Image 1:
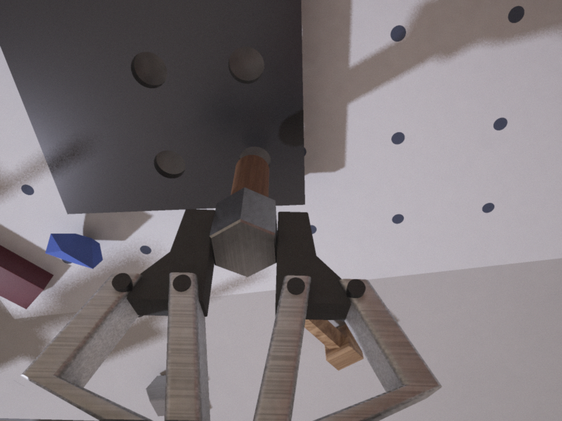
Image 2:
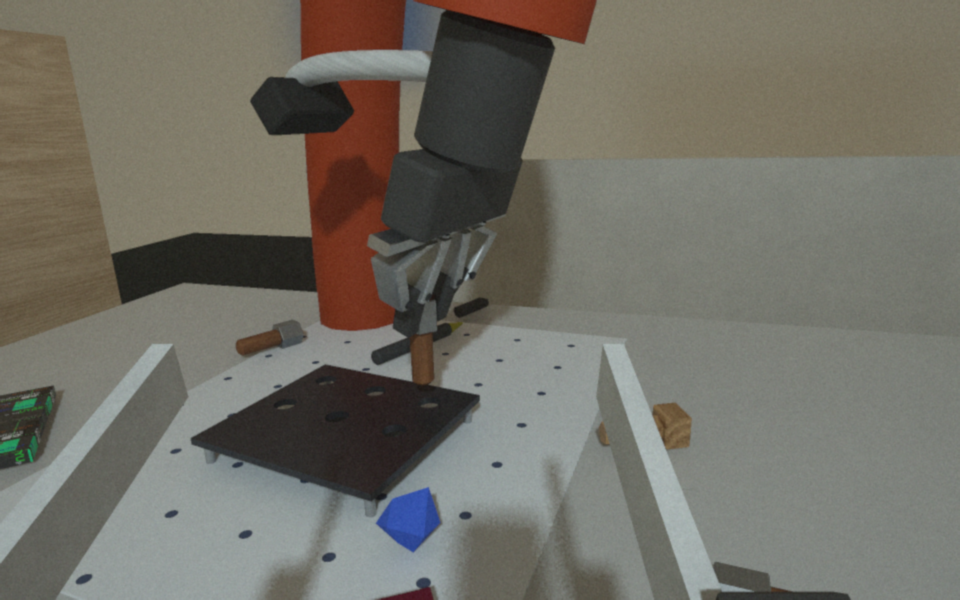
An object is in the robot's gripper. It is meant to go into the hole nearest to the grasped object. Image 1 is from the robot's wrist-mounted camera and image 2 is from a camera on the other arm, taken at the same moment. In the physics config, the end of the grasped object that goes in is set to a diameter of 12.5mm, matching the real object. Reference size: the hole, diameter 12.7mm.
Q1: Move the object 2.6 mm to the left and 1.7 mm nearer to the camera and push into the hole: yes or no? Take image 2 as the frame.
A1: No. That move goes the wrong way. Move the object 2.6 mm to the right and 1.7 mm nearer to the camera. Then push it straight in.
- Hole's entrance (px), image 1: (255, 161)
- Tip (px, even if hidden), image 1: (252, 168)
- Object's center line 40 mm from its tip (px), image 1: (246, 231)
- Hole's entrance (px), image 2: (429, 402)
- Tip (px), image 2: (423, 381)
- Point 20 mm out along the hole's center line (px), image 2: (427, 369)
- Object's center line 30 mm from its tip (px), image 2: (420, 331)
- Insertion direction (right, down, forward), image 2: [0.03, 0.96, 0.29]
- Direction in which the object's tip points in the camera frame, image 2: [0.02, 0.96, 0.28]
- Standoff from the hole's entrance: 12.0 mm
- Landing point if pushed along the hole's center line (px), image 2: (424, 401)
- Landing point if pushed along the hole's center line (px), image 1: (254, 154)
